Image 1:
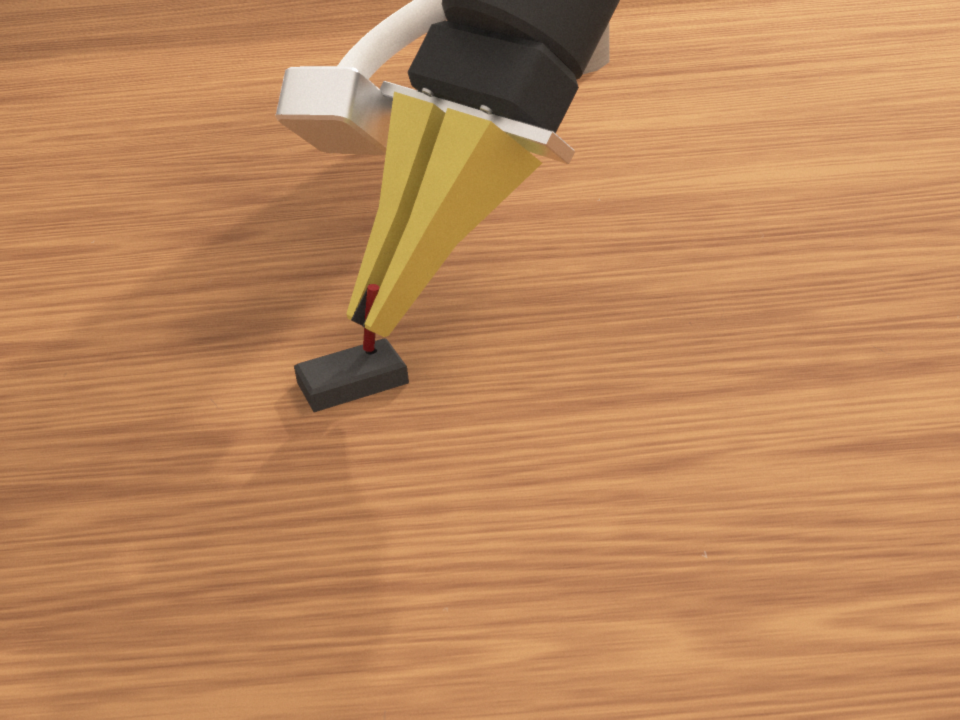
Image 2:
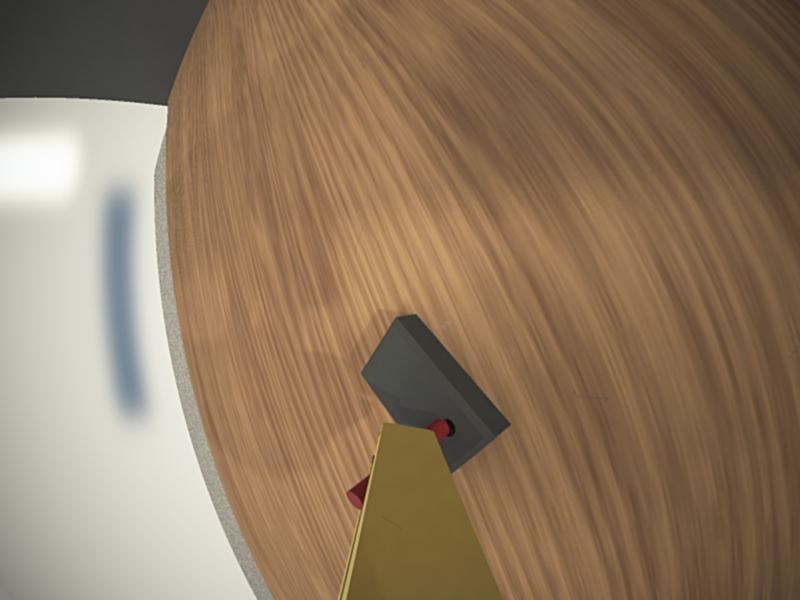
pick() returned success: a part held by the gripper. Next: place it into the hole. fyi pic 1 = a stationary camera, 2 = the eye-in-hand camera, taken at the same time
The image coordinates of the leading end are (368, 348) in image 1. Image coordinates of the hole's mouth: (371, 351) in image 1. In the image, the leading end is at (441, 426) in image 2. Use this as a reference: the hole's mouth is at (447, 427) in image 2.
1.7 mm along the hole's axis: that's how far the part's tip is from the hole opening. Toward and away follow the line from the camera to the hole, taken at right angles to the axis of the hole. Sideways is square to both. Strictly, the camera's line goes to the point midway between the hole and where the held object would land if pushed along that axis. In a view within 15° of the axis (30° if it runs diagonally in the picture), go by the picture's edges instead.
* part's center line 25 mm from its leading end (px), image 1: (372, 297)
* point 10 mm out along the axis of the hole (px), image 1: (368, 330)
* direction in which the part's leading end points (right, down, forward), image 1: [-0.13, 0.80, 0.59]
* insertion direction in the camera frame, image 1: [0.07, 0.83, 0.55]
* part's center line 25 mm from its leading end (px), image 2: (371, 487)
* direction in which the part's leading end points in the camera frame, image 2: [0.63, -0.27, 0.72]
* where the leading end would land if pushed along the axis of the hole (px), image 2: (445, 424)
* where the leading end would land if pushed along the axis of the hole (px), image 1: (369, 351)

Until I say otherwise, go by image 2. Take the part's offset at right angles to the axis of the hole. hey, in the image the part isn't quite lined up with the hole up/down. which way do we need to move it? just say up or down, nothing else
down

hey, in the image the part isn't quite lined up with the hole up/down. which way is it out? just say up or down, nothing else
up

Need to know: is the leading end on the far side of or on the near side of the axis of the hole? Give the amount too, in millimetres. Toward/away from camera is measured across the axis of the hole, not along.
far side, 0.2 mm

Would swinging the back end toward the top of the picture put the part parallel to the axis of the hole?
yes

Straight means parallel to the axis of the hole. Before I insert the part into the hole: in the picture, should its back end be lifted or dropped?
Lifted

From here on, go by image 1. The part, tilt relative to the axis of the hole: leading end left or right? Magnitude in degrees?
left, 11 deg

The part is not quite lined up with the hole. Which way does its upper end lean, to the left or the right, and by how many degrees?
To the right, 11°

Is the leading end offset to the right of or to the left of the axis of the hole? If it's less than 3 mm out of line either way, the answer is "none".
none

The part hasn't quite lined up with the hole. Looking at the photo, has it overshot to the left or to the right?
It has overshot to the left.
